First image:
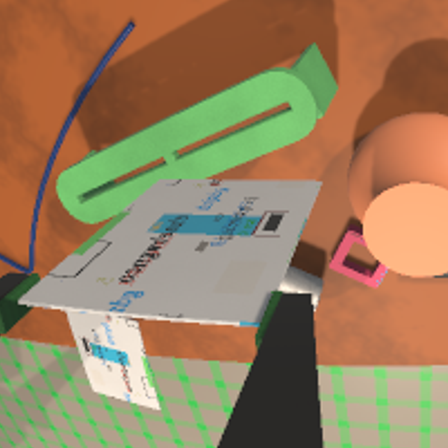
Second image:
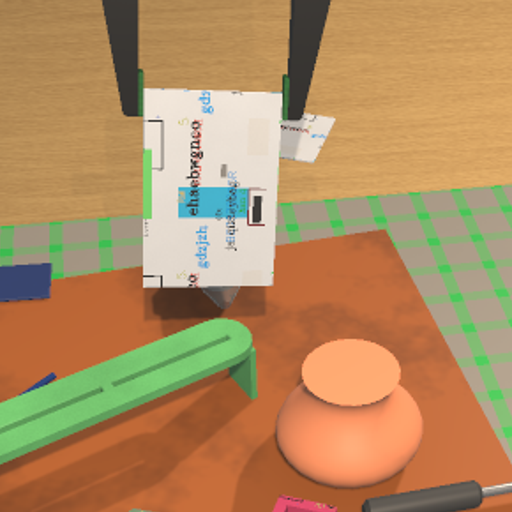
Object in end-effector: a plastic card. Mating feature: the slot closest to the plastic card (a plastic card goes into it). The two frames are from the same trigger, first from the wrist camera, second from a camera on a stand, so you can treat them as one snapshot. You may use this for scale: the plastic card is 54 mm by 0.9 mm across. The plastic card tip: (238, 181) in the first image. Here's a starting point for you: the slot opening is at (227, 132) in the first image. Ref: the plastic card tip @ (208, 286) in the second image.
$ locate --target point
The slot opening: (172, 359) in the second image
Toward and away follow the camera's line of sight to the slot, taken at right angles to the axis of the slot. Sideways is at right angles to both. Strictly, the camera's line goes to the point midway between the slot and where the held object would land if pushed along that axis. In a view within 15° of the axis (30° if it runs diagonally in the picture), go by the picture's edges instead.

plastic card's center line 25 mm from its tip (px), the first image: (216, 208)
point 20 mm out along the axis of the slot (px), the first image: (208, 156)
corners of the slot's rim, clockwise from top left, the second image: (110, 381), (226, 334), (230, 338), (114, 386)
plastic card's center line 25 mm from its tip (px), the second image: (210, 232)
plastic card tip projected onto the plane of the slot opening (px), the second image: (213, 353)
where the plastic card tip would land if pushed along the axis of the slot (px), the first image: (271, 130)
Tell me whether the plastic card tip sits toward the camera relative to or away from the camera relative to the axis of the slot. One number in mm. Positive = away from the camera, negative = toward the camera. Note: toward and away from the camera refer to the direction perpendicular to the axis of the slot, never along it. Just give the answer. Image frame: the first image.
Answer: -12.5
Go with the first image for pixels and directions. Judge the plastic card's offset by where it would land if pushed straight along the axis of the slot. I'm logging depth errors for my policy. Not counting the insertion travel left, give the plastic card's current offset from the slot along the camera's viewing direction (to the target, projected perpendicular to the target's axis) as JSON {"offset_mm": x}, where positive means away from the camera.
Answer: {"offset_mm": -12.5}
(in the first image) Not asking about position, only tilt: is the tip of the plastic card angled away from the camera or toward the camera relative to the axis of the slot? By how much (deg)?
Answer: 13° away
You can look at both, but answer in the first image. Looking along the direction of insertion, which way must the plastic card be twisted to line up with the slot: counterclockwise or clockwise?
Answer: counterclockwise
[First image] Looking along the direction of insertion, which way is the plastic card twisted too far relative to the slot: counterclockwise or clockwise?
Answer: clockwise
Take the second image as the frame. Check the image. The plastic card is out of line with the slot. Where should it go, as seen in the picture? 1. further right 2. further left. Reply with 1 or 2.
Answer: 2
